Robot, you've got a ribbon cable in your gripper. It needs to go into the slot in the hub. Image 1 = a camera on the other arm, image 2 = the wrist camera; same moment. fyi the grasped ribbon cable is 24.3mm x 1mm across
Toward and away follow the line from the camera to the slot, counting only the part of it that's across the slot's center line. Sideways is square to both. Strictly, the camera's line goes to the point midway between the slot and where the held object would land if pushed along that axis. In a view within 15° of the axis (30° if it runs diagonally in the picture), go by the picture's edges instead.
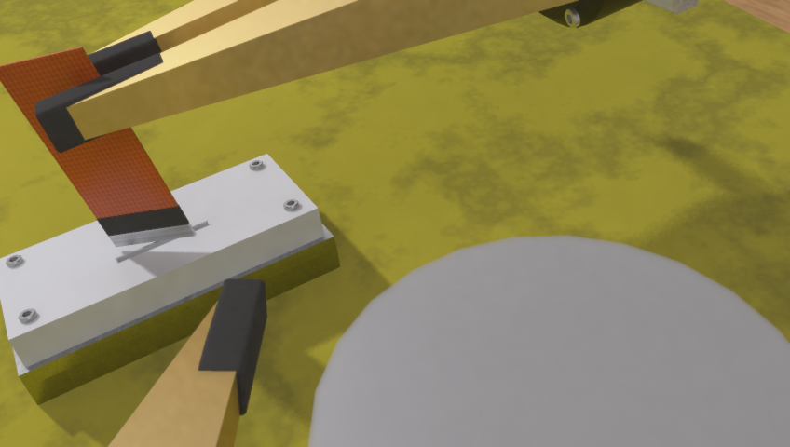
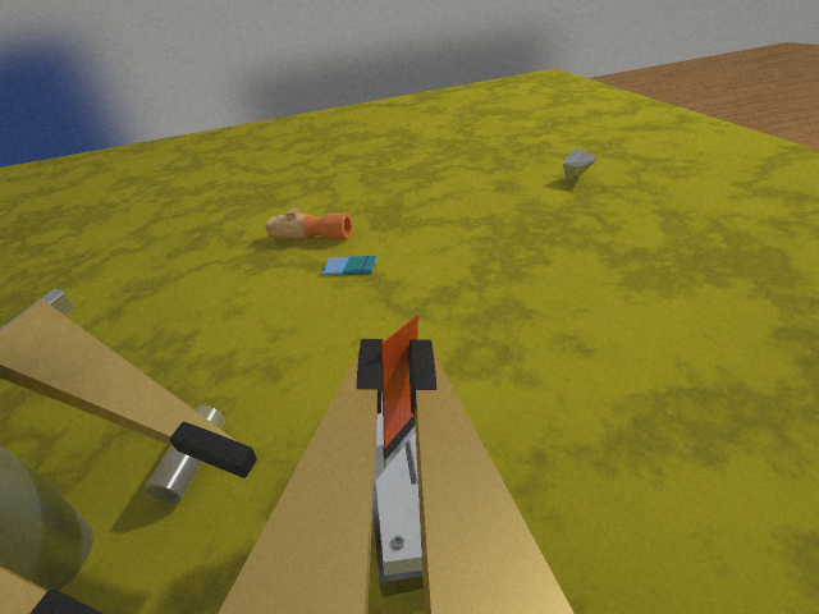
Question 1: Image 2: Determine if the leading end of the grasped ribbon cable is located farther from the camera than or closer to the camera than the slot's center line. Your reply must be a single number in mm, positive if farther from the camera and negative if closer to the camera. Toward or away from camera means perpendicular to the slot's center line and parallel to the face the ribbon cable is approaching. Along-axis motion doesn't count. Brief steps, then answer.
Image 2: tip at (401, 447), slot at (409, 455)
Image 1: tip at (155, 240), slot at (163, 241)
Let g be the gap along the axis, d the offset away from image 2's camera, and s the offset to the right in image 2
s ≈ -3.4 mm
In image 2 it looks 3.1 mm out along the axis: 0.59 g + 0.81 d + 0.01 s = 3.1
In image 1 it looks 1.0 mm out along the axis: 0.85 g + 0.05 d + 0.52 s = 1.0
Solving: g = 3.2 mm, d = 1.6 mm
Answer: +1.6

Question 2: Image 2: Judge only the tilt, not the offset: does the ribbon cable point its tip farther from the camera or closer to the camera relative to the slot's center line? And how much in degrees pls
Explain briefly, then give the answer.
If it were straight, the ribbon cable would be seen about 37° from end-on
It's seen about 46° from end-on
Its tail end leans 46 - 37 = 9° farther from the camera, so its tip points closer to the camera
Answer: closer, 9°

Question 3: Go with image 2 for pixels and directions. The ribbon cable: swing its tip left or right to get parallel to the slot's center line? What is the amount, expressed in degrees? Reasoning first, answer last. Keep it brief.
Tip at (401, 447)
50 mm back along its center line: (400, 341)
If it were straight, that would be at (401, 354)
The difference has a component of 1.0 px left
At about 2.87 px/mm, that's 1.0 / 2.87 = 0.3 mm
Its tail end leans asin(0.3 / 50) = 0° that way
Answer: 0°

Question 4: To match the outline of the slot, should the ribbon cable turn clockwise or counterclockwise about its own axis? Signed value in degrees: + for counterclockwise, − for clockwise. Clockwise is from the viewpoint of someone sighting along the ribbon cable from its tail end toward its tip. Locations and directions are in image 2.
+39

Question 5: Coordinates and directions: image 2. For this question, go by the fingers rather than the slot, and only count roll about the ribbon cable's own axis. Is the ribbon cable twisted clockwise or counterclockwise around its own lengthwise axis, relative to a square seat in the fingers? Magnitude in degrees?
clockwise, 32°
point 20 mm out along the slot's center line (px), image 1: (138, 179)
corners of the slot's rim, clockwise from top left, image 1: (116, 258), (207, 221), (209, 224), (118, 262)
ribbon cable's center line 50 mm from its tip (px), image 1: (49, 78)
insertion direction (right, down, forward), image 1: [0.15, 0.80, 0.58]
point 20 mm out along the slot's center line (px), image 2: (409, 423)
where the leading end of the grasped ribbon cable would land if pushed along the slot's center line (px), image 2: (401, 452)
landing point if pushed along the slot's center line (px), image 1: (159, 249)
